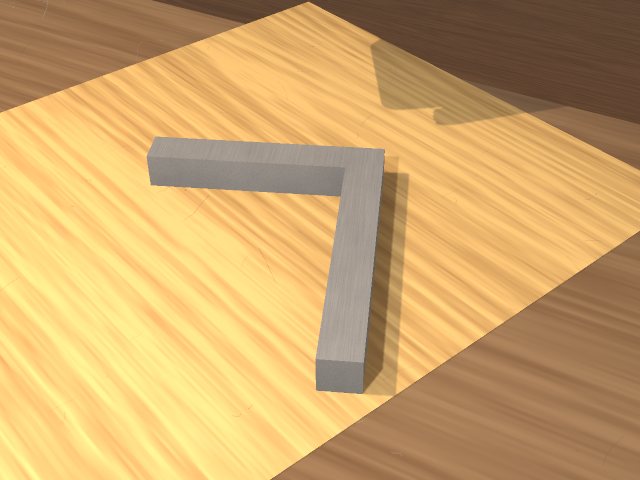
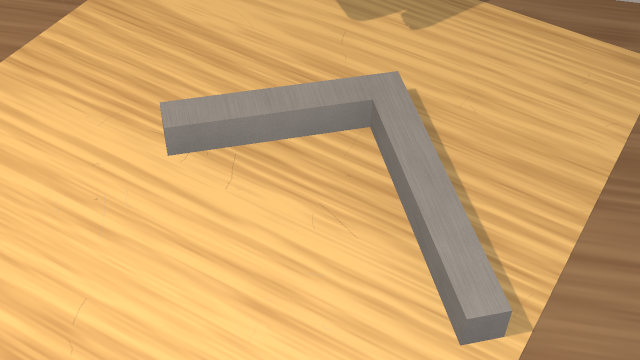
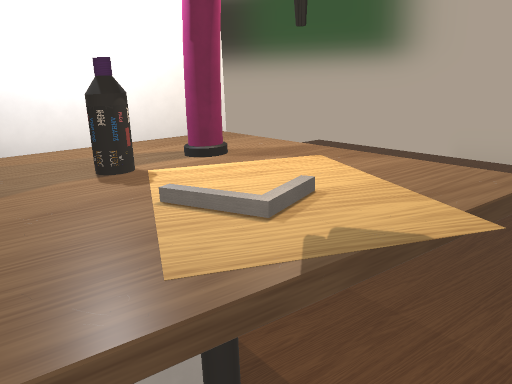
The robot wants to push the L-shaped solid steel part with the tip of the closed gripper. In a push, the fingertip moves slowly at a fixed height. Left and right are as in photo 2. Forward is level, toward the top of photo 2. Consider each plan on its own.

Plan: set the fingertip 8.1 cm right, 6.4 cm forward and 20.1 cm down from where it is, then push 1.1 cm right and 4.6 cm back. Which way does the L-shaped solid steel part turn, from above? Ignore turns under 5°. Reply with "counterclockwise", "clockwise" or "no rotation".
no rotation

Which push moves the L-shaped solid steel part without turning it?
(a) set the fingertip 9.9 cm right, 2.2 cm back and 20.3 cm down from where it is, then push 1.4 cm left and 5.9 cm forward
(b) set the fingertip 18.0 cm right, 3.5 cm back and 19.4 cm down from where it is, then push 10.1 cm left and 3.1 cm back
(a)

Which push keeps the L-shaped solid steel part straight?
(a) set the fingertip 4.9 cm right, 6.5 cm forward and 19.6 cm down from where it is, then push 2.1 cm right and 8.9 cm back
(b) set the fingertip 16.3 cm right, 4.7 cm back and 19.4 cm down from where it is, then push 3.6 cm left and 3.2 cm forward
(b)
